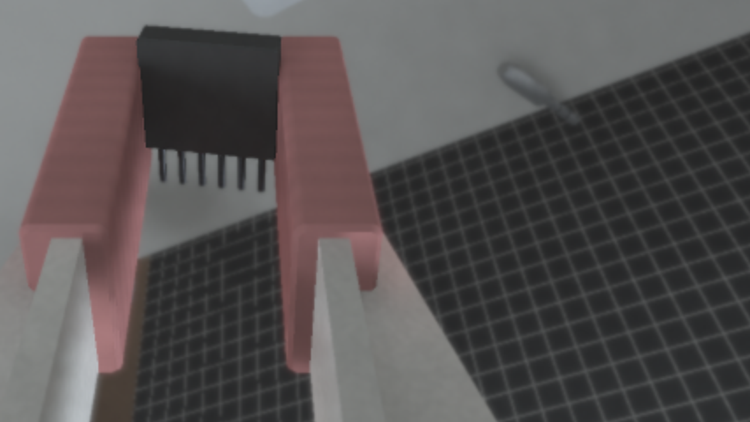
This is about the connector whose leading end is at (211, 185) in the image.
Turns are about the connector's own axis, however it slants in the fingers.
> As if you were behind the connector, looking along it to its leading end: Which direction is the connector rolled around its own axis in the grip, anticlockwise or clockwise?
Clockwise

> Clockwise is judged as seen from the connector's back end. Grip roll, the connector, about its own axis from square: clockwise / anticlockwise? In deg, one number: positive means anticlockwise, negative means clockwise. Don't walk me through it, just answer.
-9

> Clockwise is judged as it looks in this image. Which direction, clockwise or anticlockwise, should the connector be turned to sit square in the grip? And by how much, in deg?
Anticlockwise, 9°

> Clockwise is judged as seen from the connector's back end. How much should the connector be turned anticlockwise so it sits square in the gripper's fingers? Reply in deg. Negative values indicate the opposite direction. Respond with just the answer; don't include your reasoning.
9
